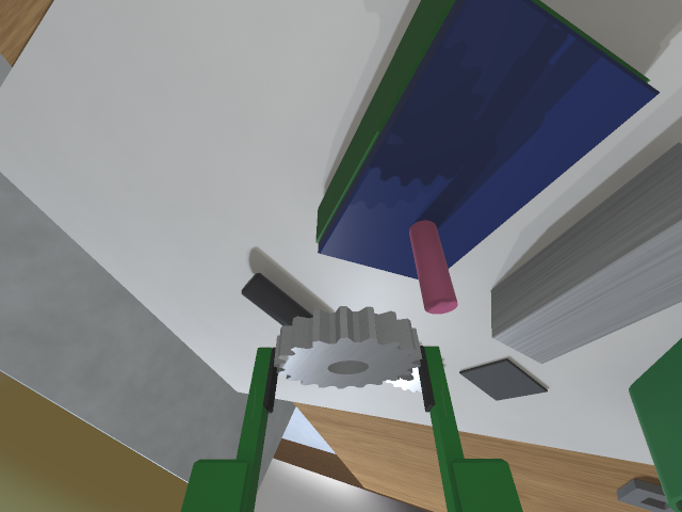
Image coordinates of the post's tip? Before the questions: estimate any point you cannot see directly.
x=441, y=306
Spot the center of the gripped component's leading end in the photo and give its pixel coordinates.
x=346, y=340
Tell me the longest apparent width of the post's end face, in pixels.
34 px
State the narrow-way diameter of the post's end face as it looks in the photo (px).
15 px
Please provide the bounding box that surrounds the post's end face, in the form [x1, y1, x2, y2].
[424, 298, 457, 314]
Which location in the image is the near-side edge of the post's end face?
x=442, y=298
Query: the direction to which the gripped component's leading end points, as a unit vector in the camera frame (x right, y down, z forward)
[-0.03, -0.78, 0.63]
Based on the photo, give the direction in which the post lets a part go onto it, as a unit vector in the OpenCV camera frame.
[0.00, -0.78, 0.63]
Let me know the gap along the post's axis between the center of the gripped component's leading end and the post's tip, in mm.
9.1 mm
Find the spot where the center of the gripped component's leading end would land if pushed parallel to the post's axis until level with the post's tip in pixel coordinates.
x=346, y=318
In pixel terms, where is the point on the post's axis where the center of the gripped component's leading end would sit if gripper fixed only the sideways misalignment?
x=446, y=329
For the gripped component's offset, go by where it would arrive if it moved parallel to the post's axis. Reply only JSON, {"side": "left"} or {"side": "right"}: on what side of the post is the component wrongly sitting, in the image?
{"side": "left"}
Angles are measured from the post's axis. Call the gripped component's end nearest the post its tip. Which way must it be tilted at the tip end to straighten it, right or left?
right
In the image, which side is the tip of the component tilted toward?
Left
